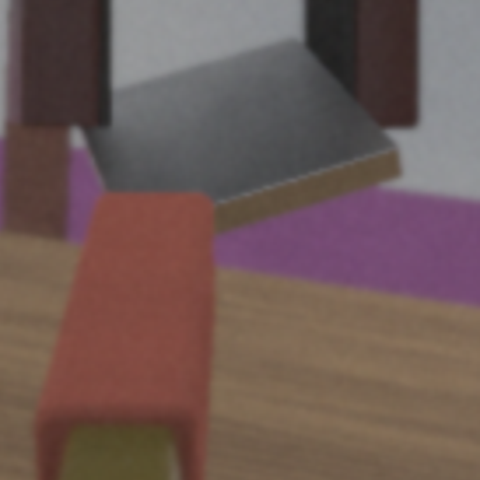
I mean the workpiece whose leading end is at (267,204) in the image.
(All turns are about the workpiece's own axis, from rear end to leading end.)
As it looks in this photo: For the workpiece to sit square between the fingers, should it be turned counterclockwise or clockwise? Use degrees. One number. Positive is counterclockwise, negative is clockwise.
-18.0
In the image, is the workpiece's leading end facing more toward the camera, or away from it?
toward
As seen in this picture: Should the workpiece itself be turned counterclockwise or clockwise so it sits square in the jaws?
clockwise
